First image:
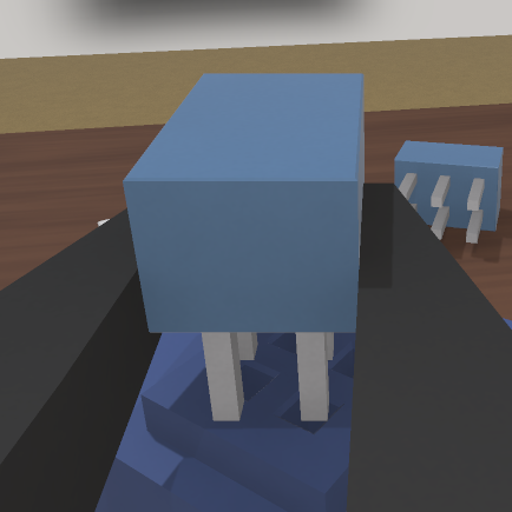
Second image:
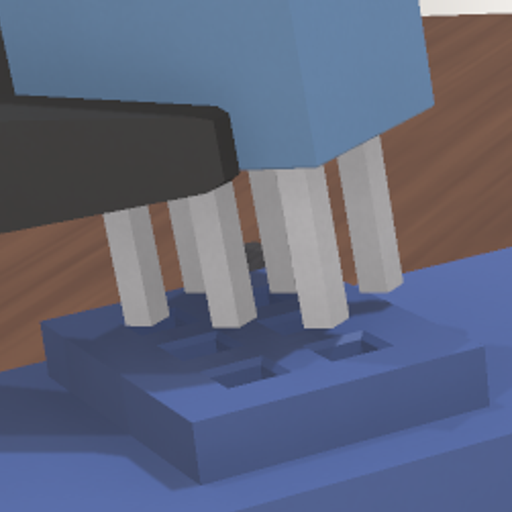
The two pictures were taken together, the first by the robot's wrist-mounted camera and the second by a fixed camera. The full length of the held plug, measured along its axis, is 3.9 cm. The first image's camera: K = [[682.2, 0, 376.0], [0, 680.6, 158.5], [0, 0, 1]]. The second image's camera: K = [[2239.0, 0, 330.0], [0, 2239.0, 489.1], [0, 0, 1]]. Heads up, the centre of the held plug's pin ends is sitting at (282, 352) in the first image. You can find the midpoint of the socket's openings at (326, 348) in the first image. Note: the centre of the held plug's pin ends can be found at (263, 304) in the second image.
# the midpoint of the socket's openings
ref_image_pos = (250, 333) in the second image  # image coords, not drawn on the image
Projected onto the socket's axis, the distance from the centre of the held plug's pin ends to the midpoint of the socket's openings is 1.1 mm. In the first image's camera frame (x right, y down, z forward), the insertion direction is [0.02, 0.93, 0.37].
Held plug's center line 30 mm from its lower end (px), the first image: (270, 179)
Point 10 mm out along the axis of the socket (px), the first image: (323, 294)
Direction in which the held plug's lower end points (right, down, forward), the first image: [0.00, 0.91, 0.42]
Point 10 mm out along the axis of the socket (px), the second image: (239, 245)
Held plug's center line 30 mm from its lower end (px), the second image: (215, 39)
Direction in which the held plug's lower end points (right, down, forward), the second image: [0.17, 0.92, 0.35]
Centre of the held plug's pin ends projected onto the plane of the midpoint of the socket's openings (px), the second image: (265, 313)
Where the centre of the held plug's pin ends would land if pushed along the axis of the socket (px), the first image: (283, 358)
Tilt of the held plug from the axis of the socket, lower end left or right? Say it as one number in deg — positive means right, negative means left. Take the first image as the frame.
-0.5
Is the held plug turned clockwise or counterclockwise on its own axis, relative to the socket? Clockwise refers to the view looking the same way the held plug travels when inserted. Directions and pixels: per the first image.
Counterclockwise
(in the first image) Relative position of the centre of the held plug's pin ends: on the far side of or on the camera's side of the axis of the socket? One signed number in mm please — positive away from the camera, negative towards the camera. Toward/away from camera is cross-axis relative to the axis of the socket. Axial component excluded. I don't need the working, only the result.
-1.3
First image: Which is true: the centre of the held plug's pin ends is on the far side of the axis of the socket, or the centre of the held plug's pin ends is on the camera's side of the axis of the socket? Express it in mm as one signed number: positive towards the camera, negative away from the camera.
1.3
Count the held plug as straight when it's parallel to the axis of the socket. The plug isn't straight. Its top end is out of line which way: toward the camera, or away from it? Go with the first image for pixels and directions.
toward
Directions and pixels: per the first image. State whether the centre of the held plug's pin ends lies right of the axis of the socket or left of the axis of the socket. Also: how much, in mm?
Left, 6.7 mm
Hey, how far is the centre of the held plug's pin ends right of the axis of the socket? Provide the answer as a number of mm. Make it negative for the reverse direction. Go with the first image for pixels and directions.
-6.7
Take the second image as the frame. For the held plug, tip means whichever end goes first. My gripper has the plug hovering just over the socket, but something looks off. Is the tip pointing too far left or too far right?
Too far right.
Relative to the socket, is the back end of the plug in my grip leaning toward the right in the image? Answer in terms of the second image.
No
